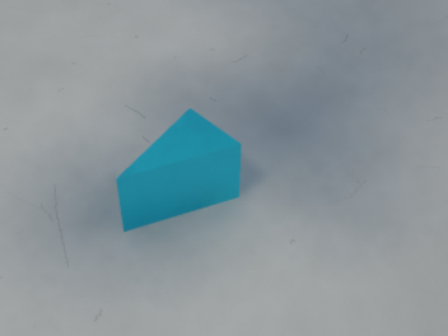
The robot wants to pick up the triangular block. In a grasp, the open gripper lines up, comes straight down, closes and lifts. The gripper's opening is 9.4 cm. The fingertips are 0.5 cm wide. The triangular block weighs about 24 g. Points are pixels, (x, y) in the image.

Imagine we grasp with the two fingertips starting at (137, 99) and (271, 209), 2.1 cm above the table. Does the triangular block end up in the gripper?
Yes.
